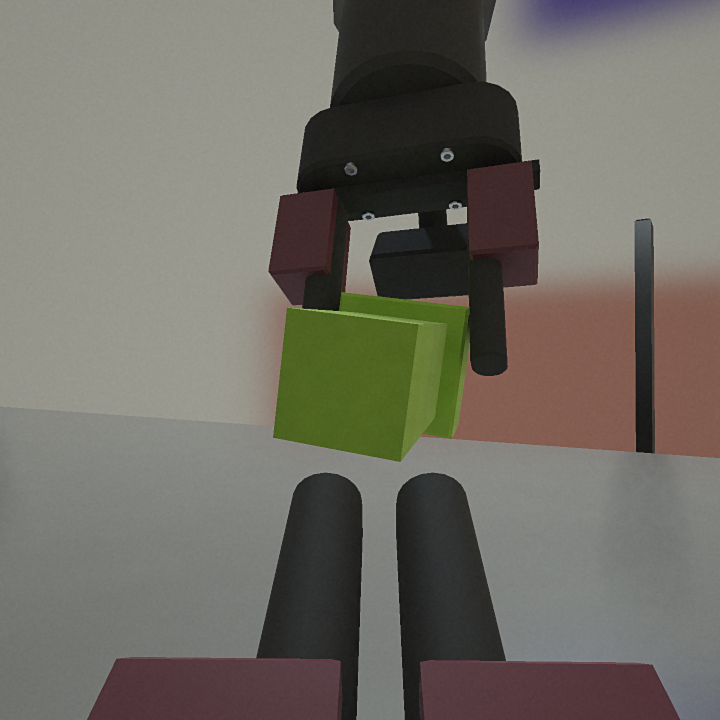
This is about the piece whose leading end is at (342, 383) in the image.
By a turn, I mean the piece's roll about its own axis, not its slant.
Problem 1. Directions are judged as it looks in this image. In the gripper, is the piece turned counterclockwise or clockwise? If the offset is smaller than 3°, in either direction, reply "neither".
clockwise
